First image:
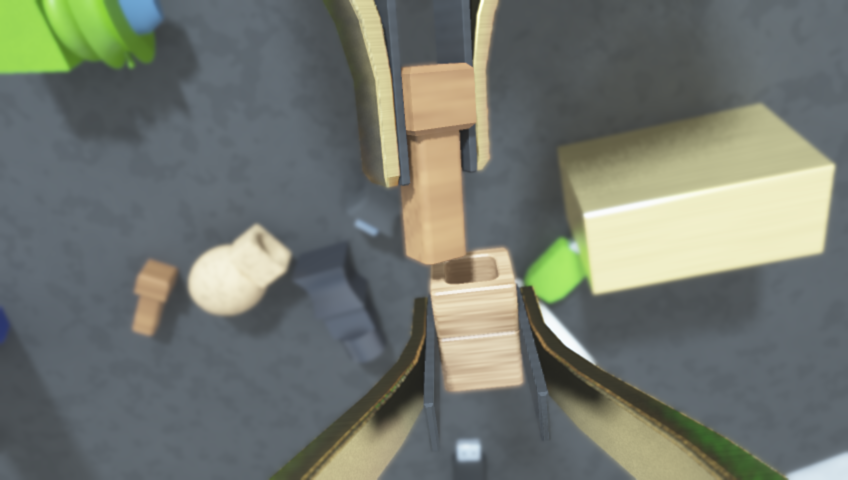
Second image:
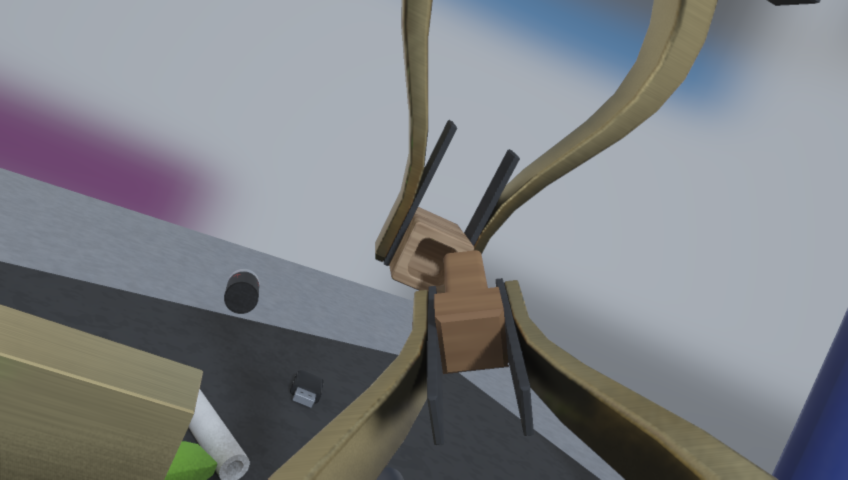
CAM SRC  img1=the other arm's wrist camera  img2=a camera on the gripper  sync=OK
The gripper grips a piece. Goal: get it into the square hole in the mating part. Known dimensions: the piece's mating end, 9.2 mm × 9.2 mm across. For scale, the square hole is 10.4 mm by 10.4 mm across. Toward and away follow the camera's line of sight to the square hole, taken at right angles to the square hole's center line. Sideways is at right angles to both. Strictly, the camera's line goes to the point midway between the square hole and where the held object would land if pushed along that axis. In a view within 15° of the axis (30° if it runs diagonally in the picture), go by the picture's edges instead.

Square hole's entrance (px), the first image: [470, 268]
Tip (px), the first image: [435, 255]
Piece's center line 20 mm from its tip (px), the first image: [428, 150]
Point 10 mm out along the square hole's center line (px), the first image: [465, 223]
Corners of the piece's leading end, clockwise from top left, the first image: [403, 255], [442, 245], [469, 255], [428, 266]
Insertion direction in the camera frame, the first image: [0.12, 0.90, 0.43]
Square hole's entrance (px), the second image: [432, 262]
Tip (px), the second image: [463, 268]
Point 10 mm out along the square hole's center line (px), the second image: [438, 275]
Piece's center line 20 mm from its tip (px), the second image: [468, 307]
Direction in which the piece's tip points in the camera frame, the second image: [0.00, -0.36, 0.93]
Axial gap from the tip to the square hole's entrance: 5.3 mm
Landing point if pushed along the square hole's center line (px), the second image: [460, 262]
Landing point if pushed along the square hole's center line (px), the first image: [439, 279]
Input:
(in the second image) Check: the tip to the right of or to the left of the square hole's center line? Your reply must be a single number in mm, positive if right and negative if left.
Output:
6.1
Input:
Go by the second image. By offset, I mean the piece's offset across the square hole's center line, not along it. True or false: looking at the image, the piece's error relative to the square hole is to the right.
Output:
True
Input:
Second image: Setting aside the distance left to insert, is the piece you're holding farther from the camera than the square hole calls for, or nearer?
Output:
Farther
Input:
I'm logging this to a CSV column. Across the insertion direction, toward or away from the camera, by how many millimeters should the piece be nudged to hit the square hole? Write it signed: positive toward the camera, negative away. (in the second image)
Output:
3.2
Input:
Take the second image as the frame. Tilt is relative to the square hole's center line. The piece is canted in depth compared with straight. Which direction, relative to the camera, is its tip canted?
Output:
Toward the camera
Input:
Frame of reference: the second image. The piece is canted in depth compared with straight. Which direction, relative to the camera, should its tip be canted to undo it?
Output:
Away from the camera
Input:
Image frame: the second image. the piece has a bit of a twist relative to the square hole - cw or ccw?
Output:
ccw
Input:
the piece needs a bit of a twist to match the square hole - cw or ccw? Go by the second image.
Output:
cw
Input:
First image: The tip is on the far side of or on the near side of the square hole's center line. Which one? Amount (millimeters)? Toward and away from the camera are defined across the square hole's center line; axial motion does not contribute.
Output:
2.6 mm to the near side
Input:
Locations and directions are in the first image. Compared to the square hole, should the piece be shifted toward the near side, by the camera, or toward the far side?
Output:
Toward the far side, 2.6 mm.
